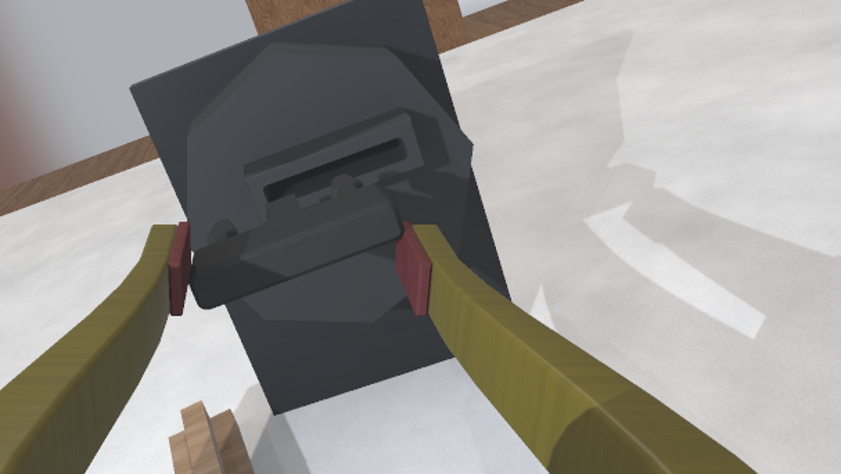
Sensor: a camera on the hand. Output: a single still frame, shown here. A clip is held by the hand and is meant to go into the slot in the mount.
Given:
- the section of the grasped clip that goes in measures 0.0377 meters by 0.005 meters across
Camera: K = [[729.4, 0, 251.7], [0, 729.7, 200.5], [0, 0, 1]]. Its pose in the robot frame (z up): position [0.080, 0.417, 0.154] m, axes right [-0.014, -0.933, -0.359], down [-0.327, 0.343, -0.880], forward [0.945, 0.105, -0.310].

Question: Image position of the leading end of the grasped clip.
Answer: [283, 207]

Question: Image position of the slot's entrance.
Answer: [334, 172]

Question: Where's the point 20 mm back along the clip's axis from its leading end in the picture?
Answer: [288, 229]

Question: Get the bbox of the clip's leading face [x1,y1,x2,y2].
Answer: [213, 172, 353, 241]

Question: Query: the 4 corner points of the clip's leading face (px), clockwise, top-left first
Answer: [213, 223], [346, 172], [353, 192], [221, 241]

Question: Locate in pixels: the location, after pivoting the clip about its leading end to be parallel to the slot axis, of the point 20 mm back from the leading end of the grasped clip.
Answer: [286, 239]

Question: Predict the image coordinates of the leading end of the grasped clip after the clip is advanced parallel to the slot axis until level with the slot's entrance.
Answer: [280, 182]

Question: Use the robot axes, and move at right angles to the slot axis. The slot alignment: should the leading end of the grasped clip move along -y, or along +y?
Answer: -y

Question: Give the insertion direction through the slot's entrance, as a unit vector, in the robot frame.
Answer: [1.00, -0.01, 0.00]

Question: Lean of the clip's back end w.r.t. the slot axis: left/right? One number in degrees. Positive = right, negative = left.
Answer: 3

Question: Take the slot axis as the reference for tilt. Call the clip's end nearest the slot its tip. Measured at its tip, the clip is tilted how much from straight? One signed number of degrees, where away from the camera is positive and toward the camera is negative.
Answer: +6°

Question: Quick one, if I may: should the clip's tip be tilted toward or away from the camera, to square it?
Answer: Toward

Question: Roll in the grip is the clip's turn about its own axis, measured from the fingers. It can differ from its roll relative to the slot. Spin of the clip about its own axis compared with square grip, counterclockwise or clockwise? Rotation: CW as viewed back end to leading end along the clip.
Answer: Counterclockwise

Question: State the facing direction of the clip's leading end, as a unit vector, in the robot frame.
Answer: [0.99, 0.04, -0.10]

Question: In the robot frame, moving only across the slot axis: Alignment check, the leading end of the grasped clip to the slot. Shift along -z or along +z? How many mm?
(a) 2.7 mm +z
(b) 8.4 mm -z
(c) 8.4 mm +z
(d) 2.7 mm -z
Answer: d
